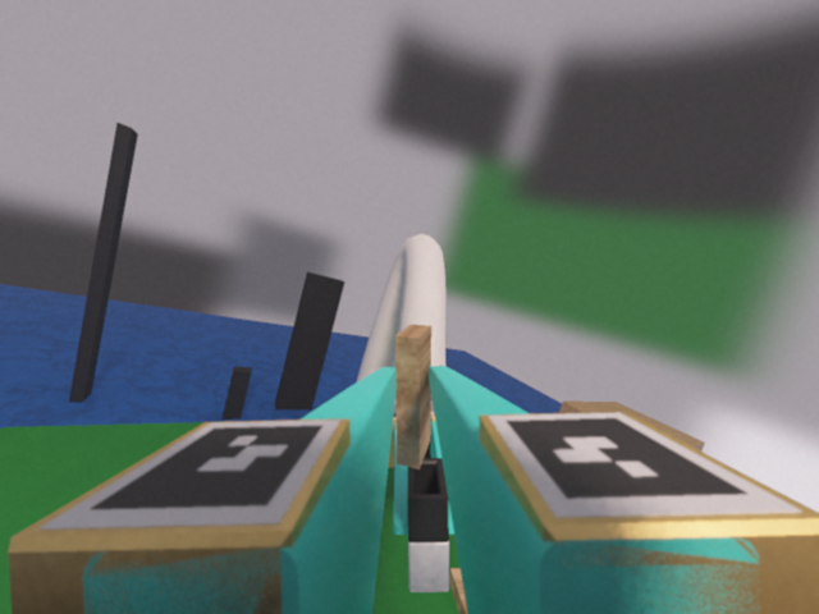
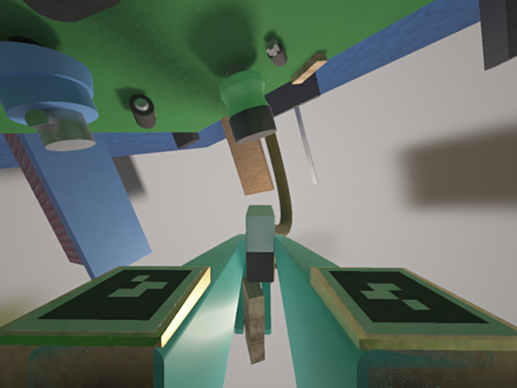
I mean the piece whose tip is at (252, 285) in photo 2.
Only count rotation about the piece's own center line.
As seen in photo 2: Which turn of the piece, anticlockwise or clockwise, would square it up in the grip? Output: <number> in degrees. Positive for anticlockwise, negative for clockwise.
-17

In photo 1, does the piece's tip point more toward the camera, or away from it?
away

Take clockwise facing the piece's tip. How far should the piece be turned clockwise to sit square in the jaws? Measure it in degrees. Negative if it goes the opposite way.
17
